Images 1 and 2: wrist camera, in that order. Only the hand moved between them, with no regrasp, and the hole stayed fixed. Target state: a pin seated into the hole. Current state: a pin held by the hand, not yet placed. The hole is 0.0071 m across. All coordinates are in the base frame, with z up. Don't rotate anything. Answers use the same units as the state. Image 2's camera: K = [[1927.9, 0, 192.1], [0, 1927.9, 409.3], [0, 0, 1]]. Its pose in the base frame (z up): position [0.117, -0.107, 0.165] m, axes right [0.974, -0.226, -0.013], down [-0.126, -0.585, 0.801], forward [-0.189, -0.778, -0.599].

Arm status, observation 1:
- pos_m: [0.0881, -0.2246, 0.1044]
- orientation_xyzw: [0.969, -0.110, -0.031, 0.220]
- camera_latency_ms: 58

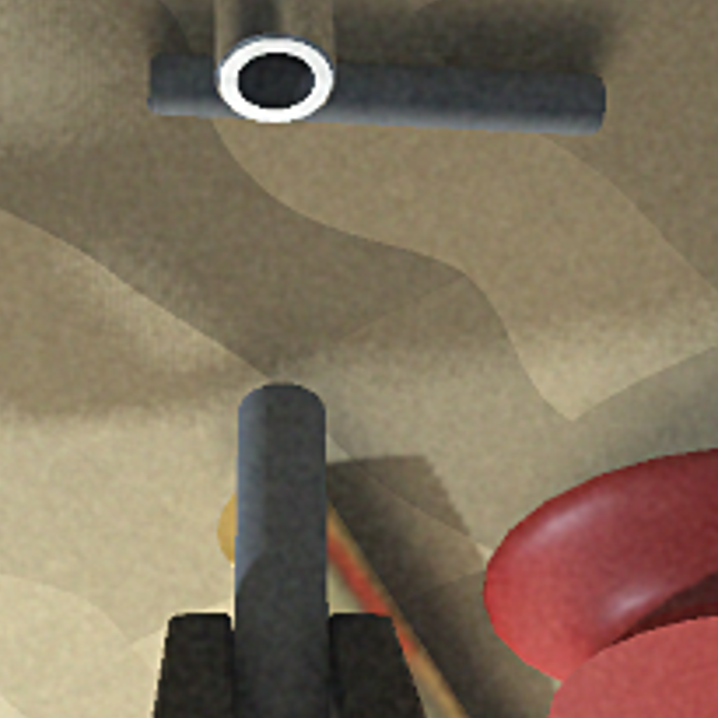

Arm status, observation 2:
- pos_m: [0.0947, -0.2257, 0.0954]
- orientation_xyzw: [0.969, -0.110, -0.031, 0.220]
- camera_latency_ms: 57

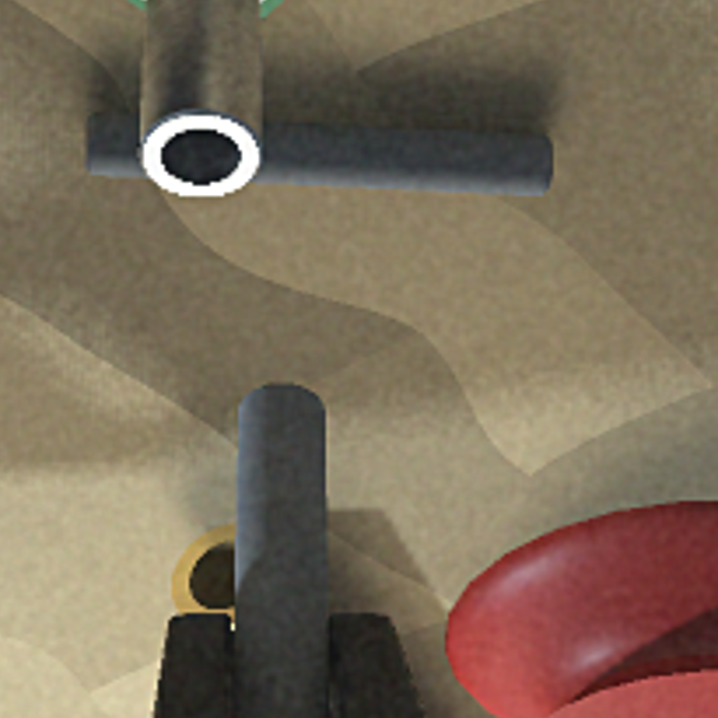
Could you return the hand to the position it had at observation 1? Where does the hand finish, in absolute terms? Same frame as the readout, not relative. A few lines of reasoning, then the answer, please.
Now at [0.0947, -0.2257, 0.0954]
Move by [-0.0066, 0.0011, 0.0090]
x: 0.0947 - 0.0066 = 0.0881
y: -0.2257 + 0.0011 = -0.2246
z: 0.0954 + 0.0090 = 0.1044
Answer: [0.0881, -0.2246, 0.1044]
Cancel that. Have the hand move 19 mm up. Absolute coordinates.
[0.0947, -0.2257, 0.1144]
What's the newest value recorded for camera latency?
57 ms
